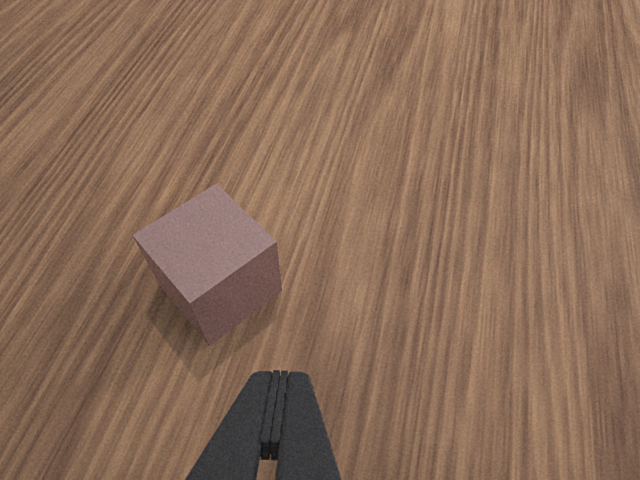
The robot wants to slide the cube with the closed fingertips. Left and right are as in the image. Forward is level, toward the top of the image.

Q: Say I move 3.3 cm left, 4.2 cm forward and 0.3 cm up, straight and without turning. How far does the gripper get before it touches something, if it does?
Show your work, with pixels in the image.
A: Path of the gripper's tip: (280, 378) to (182, 245)
Height above the table: 2.2 cm to 2.5 cm
After 2.7 cm, a finger hits the cube at (200, 303).
Answer: About 2.7 cm

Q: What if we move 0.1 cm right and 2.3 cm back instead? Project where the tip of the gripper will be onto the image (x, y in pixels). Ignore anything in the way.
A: (280, 469)

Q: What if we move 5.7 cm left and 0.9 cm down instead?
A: (84, 387)
